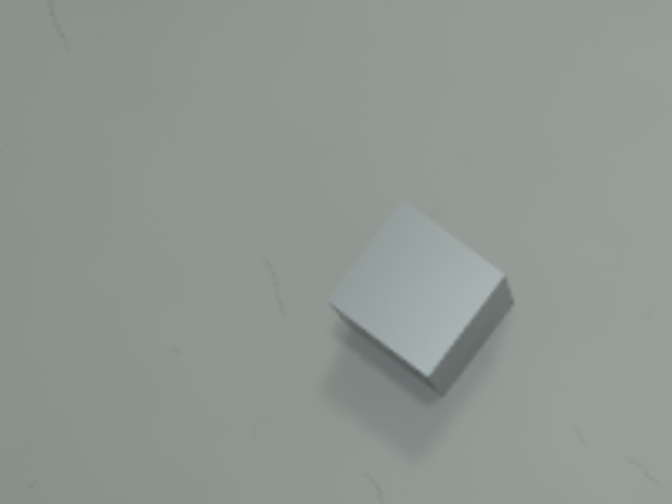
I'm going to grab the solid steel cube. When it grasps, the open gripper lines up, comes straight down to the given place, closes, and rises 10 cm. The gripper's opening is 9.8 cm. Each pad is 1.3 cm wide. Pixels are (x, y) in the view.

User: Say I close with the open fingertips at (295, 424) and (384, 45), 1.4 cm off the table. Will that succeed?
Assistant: No.
